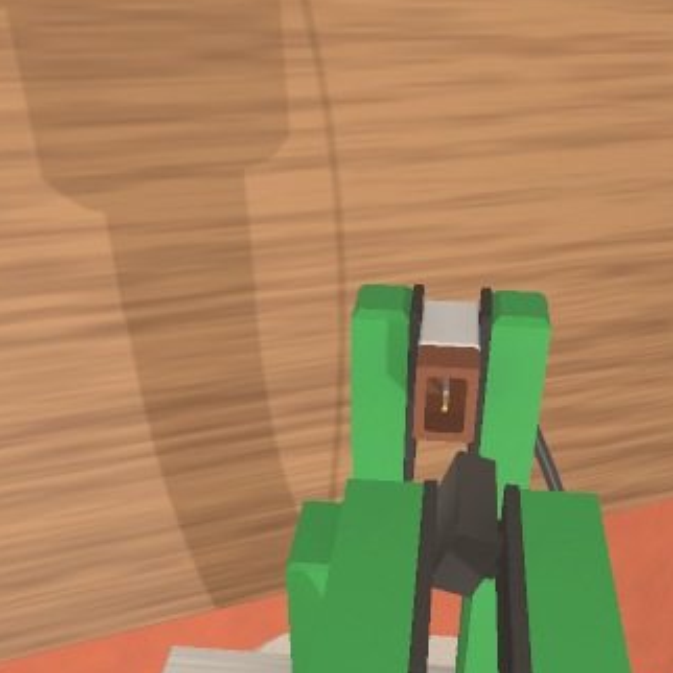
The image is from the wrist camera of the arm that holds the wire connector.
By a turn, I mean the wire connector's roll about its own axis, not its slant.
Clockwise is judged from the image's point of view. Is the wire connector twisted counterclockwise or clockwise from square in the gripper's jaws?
Clockwise

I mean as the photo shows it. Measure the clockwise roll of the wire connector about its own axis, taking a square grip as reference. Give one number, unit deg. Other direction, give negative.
18.4

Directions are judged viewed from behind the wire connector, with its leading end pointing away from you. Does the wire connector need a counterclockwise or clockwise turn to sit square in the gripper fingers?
Counterclockwise
